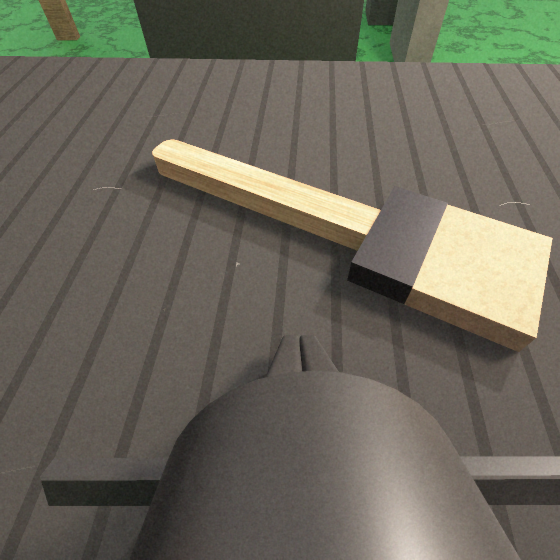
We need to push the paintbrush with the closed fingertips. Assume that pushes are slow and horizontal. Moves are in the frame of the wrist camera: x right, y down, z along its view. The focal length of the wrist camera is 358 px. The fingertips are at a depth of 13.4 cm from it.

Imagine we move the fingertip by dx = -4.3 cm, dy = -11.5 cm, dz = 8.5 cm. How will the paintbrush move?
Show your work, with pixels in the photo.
The push goes from (299, 349) to (221, 133).
In the photo, it goes mostly up.
The center of mass is at (364, 228).
The push's line passes left of the center of mass.
Pushing up, left of the center of mass, turns it clockwise.
Answer: It slides, and turns clockwise by about 20° (seen from above).

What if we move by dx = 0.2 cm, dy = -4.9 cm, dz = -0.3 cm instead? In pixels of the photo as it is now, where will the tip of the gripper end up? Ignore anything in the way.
(305, 216)
